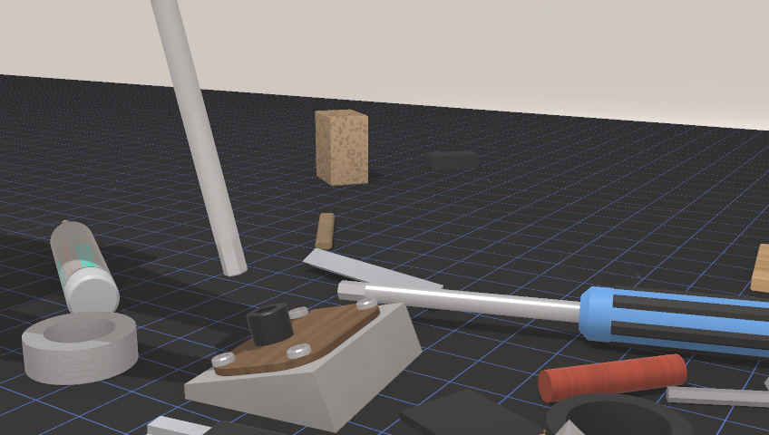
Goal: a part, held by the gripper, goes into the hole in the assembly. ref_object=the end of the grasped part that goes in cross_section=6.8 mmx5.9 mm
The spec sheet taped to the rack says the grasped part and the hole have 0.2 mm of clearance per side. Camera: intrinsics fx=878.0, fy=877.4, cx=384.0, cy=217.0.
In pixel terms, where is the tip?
(236, 273)
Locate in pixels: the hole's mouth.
(266, 309)
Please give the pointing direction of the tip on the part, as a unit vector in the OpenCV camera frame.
[0.22, 0.96, 0.19]
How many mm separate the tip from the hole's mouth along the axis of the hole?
14 mm
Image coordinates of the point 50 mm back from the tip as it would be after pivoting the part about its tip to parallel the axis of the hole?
(188, 99)
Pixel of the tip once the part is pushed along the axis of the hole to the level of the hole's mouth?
(249, 320)
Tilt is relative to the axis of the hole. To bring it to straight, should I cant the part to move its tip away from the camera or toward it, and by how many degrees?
Tip toward the camera, 4°
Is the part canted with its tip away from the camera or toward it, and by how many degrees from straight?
Tip away from the camera, 4°
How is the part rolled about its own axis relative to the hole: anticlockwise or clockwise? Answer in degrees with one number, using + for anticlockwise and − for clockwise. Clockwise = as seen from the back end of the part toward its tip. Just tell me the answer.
-4
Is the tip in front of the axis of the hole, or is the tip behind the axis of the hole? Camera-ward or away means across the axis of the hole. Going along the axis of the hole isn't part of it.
in front
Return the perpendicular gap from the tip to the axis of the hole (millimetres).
10 mm
